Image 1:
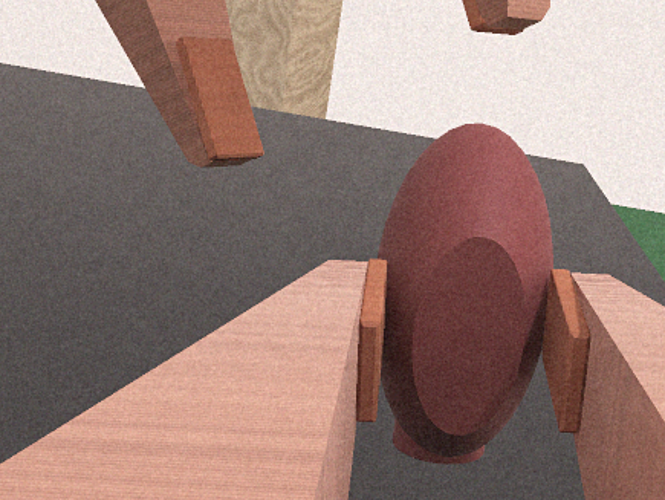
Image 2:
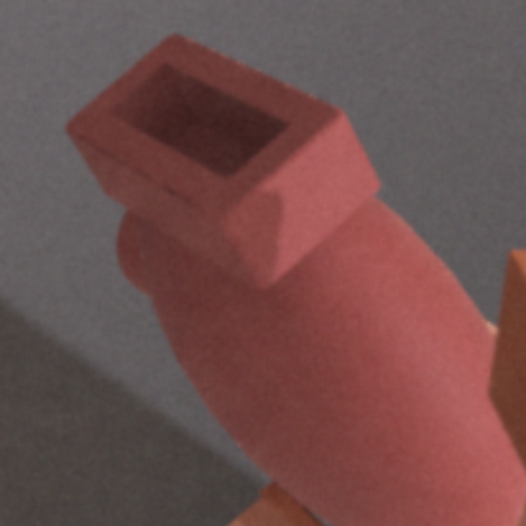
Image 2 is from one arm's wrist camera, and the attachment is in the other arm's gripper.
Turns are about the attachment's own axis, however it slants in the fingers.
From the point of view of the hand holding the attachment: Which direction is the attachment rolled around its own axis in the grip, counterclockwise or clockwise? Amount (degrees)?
clockwise, 3°
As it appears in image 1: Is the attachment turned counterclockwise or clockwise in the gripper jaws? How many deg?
clockwise, 3°
